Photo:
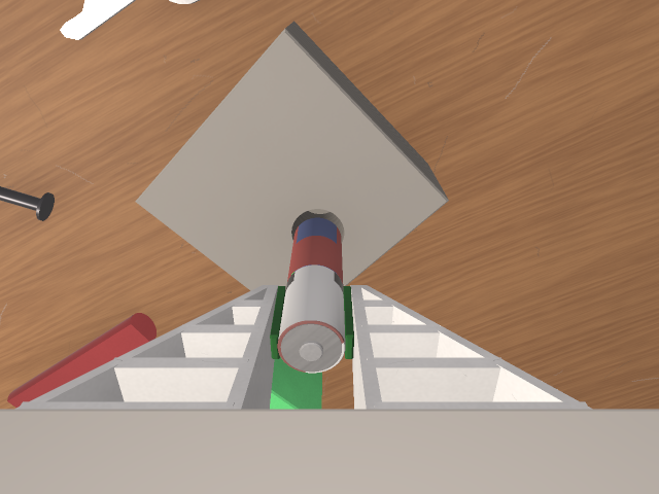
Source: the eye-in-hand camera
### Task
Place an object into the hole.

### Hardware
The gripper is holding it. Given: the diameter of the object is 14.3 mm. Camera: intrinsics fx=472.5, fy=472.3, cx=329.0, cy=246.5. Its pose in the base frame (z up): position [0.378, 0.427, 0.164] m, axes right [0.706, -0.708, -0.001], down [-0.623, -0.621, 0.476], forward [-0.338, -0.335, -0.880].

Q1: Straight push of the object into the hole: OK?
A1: Yes. It's lined up and straight, so guide it straight in.

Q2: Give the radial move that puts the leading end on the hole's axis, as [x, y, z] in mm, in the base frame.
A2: [0.4, 0.4, 0.0]

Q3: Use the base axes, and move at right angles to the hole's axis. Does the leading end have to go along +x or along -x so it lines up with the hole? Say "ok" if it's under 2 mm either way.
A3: ok

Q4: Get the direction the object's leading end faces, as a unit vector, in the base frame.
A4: [0.00, 0.00, -1.00]

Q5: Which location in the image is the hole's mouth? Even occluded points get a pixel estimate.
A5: (317, 233)

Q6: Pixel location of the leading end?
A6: (317, 238)

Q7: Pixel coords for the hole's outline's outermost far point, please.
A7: (316, 256)

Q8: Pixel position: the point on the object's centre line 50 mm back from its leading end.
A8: (311, 348)

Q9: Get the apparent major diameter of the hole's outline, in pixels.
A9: 53 px

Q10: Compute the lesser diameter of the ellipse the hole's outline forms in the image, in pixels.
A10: 47 px

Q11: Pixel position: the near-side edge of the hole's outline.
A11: (319, 209)

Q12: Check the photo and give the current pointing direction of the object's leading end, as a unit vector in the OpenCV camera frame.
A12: [0.00, -0.48, 0.88]

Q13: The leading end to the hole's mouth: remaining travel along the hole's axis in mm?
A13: 2 mm

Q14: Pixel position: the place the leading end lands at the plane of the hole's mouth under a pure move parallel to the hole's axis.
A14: (317, 234)
